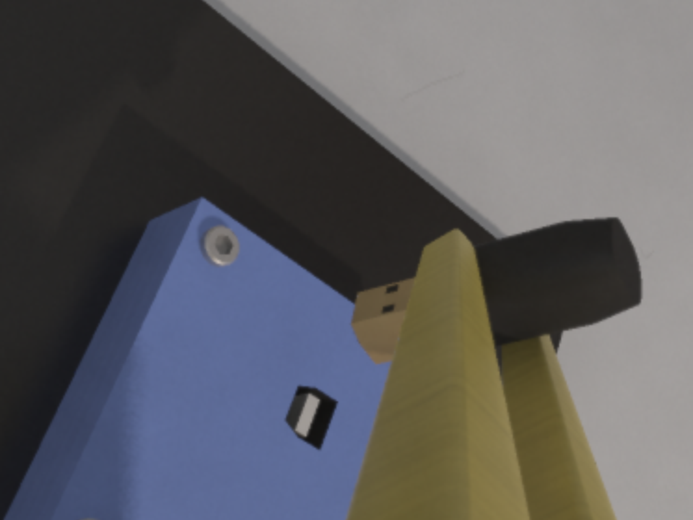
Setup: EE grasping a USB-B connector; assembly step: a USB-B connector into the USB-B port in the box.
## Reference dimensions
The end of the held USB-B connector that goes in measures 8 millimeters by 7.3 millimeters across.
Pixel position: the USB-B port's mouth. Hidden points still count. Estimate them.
(310, 414)
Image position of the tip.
(366, 325)
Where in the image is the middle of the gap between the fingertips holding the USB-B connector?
(487, 284)
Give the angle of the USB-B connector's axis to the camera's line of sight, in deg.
63°
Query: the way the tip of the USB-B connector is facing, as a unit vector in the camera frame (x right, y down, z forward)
[-0.87, 0.22, 0.43]
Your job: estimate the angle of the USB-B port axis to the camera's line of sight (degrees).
36°
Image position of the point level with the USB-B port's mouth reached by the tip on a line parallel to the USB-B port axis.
(262, 350)
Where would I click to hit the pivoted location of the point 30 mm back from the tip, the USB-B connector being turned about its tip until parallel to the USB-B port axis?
(528, 287)
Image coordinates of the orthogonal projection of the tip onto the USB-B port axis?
(417, 398)
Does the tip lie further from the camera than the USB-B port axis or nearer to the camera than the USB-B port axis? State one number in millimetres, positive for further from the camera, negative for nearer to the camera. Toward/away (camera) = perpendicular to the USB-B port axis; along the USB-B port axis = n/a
-6.6
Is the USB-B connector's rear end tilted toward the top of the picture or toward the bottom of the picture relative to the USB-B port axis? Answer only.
up
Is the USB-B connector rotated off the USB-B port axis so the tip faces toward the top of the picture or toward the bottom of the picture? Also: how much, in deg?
down, 2°
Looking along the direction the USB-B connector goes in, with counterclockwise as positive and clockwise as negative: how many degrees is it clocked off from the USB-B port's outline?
-6°
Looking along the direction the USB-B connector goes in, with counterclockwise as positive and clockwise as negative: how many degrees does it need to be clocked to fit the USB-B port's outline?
6°
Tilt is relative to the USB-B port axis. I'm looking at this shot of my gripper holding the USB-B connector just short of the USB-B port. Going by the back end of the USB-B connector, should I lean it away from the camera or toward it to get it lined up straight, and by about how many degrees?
Toward the camera, 23°
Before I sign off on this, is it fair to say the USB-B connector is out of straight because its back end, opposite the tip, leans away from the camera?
Yes
